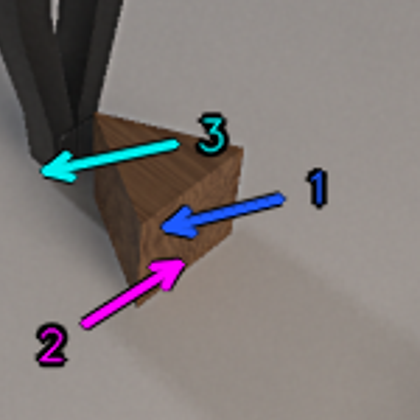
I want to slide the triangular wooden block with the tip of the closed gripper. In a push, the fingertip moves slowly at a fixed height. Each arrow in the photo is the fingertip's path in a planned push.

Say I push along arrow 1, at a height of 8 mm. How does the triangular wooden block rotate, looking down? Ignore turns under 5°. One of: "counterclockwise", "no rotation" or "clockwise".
clockwise
